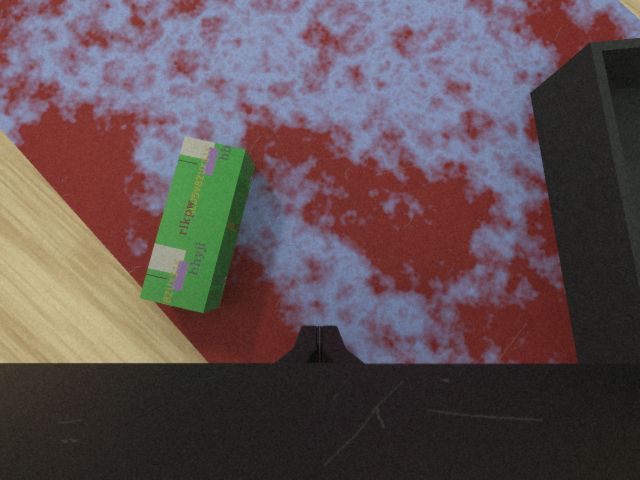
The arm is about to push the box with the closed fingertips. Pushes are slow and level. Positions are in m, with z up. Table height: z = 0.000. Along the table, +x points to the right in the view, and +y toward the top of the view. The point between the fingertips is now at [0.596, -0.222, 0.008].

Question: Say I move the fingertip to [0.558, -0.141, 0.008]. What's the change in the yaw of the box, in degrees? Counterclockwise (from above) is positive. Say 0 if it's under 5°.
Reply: 18
